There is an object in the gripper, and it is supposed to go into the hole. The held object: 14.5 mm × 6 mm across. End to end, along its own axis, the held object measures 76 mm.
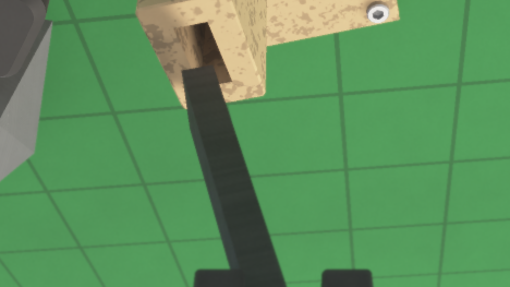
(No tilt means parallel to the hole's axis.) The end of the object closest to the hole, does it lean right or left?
It leans left.
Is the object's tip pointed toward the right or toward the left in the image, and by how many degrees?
Toward the left, 15°
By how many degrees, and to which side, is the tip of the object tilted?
15° to the left
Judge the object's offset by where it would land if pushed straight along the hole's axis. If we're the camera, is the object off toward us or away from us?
away from us
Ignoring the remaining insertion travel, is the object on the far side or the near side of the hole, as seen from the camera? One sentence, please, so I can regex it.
It is on the far side.
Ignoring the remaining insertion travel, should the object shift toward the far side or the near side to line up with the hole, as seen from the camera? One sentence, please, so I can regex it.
It should shift toward the near side.
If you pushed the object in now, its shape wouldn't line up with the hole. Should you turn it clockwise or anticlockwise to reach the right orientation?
Turn it anticlockwise.
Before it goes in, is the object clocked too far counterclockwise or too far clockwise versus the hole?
clockwise
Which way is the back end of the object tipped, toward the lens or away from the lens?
Toward the lens
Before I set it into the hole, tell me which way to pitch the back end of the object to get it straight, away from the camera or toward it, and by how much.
Away from the camera by 6°
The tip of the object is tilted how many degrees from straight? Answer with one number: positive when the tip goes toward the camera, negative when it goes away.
-6°
